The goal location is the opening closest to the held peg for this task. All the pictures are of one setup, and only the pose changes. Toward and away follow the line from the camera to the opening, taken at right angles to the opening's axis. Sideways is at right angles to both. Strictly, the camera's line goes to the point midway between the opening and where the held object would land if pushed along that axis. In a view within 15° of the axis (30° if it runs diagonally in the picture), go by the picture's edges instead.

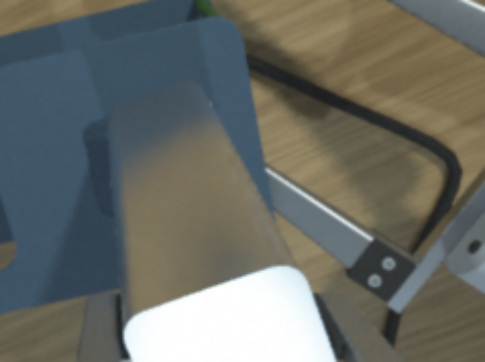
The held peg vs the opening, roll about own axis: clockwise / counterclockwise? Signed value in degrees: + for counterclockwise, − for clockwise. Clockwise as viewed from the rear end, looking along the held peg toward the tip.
+8

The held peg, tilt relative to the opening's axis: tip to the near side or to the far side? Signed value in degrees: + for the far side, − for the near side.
-1

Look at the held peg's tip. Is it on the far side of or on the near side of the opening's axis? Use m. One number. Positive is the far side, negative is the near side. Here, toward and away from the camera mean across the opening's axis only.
-0.0067

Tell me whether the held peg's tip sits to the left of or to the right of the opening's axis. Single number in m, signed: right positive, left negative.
+0.0108
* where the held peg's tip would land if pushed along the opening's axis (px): (167, 138)
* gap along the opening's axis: 0.0004 m

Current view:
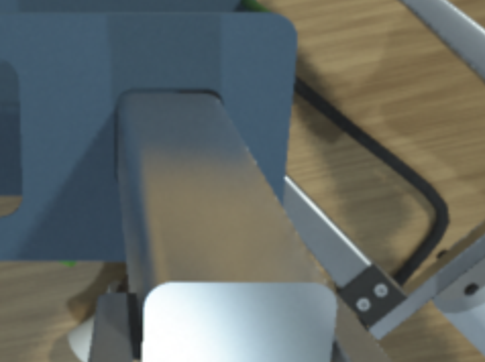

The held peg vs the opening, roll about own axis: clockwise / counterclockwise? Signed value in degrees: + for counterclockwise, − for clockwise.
0

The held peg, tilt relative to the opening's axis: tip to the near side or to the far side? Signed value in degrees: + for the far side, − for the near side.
0

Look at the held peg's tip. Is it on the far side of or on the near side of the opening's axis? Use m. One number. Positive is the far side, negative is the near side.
0.0000

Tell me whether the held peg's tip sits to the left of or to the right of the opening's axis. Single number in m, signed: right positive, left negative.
0.0000
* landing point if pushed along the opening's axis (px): (168, 140)
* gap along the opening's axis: 0.0020 m

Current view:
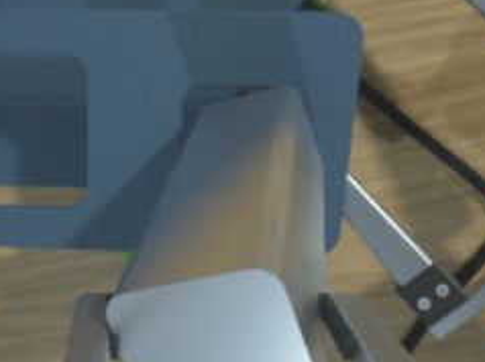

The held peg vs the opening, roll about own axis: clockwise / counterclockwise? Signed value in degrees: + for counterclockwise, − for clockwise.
+22

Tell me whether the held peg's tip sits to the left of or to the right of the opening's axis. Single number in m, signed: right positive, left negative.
+0.0081
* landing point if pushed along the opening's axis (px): (254, 132)
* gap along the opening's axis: 0.0113 m

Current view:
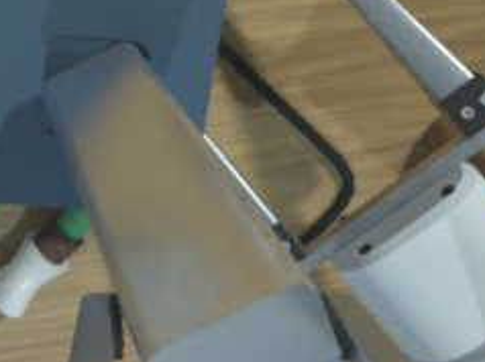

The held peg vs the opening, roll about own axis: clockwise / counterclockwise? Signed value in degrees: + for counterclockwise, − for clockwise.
+30

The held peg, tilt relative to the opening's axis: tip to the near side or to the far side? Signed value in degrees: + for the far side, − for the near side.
-8

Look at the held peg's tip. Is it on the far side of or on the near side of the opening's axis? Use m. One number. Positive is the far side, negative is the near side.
+0.0007

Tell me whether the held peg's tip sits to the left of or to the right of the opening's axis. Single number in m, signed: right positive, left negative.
+0.0028
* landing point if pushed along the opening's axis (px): (101, 89)
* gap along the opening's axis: 0.0149 m

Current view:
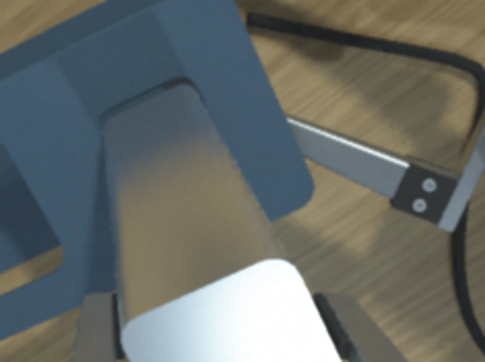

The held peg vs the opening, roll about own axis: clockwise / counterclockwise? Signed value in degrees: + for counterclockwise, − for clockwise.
0

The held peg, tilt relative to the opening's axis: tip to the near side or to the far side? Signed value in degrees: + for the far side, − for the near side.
0

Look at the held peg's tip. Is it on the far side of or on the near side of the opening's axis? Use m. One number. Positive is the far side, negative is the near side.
-0.0002

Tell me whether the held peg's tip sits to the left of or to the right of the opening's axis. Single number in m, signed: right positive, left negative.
+0.0002
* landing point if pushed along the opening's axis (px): (163, 138)
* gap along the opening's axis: 0.0067 m

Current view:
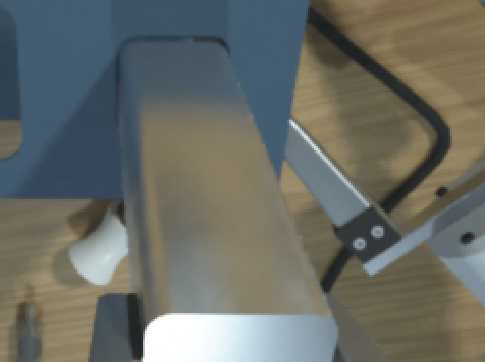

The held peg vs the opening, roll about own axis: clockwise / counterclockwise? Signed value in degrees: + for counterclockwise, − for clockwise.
0

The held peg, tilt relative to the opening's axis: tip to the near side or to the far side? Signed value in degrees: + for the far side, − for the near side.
0

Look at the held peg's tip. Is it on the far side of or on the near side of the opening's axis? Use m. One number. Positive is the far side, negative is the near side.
-0.0003

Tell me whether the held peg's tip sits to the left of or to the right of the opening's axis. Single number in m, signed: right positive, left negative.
-0.0002
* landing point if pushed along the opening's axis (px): (170, 86)
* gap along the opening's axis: 0.0028 m

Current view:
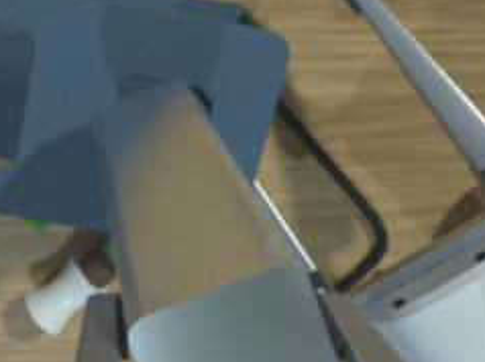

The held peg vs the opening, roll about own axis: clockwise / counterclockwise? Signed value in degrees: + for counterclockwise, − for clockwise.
+33

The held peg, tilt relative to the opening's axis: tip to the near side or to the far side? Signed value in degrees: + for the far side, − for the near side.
-2

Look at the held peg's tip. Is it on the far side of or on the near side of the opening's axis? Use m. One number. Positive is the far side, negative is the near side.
-0.0067

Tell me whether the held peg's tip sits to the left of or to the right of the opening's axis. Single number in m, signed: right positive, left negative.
-0.0029
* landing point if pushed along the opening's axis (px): (147, 114)
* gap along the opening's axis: 0.0275 m

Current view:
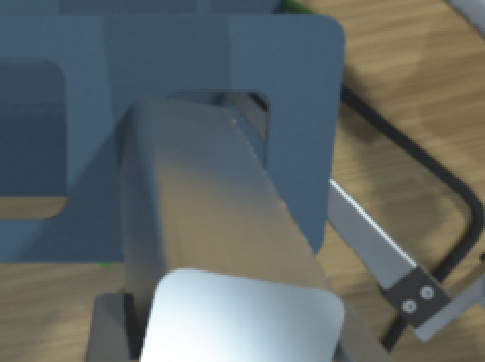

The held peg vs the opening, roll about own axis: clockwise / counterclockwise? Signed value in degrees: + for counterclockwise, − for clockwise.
-9

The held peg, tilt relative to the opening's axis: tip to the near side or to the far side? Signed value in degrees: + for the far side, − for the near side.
+2

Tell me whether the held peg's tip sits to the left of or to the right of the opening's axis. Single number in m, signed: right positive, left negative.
-0.0136
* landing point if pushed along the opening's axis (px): (174, 147)
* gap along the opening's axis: 0.0014 m
